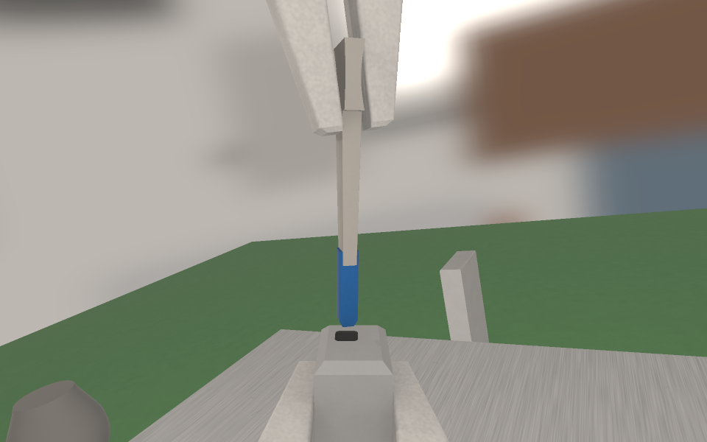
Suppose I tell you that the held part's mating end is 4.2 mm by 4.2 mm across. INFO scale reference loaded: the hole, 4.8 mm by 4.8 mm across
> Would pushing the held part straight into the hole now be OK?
Not yet. Roll the held part 13.6 deg clockwise, as seen from its back end. Then push it straight in.
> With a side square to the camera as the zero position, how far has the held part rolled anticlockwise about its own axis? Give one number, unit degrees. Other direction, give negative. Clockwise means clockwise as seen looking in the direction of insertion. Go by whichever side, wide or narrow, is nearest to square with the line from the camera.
12.9
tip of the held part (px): (347, 324)
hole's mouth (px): (346, 335)
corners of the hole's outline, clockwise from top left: (336, 331), (356, 331), (357, 340), (335, 340)
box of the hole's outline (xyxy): [335, 331, 357, 340]
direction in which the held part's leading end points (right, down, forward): [-0.01, 0.98, 0.18]
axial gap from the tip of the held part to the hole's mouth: 2.8 mm
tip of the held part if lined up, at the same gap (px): (346, 324)
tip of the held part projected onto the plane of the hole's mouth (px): (347, 335)
